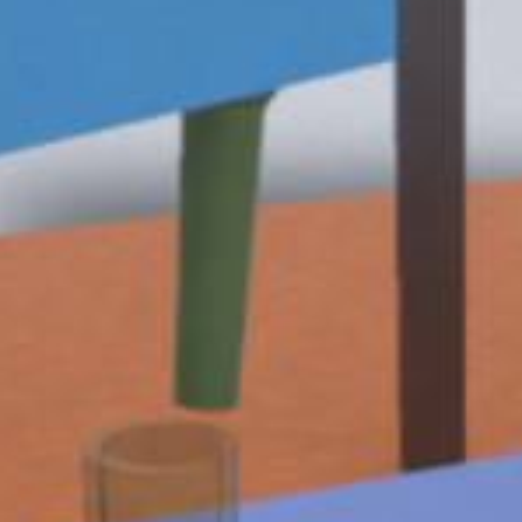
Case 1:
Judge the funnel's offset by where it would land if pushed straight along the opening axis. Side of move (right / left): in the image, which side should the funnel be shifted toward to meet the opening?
Left

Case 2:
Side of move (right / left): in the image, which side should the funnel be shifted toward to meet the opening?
Left

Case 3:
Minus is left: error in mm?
5 mm

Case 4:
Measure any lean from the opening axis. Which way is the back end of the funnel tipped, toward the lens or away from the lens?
Away from the lens

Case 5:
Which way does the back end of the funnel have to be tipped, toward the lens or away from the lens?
Toward the lens

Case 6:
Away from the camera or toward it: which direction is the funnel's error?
Away from the camera.

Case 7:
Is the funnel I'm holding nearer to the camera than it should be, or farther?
It's farther than it should be.

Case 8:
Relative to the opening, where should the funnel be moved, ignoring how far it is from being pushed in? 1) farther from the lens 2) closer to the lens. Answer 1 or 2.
2

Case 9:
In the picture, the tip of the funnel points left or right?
left

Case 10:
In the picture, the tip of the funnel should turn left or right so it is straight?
right
